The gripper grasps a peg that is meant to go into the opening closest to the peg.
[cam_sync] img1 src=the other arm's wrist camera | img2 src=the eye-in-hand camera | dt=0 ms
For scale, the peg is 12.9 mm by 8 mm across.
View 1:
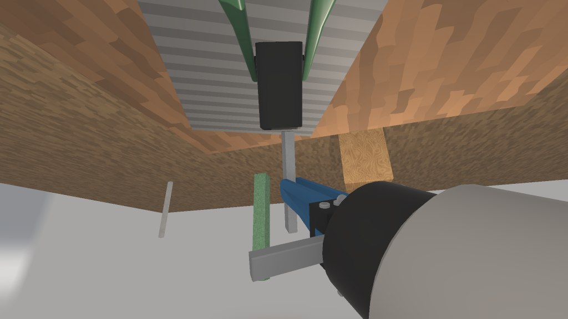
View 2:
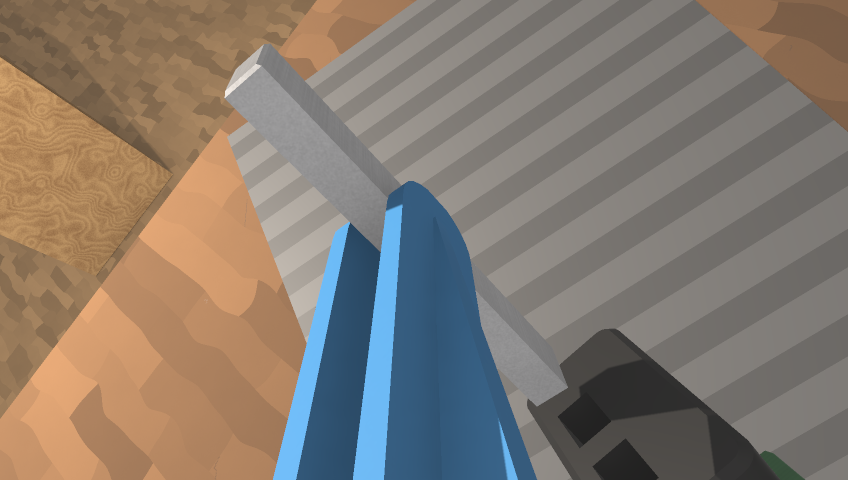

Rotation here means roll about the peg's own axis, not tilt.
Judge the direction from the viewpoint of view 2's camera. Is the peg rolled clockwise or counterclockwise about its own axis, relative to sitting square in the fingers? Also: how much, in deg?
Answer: 6.2° counterclockwise
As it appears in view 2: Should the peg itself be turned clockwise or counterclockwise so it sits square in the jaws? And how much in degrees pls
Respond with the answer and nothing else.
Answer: 6.2° clockwise
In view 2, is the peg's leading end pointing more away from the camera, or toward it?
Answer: away
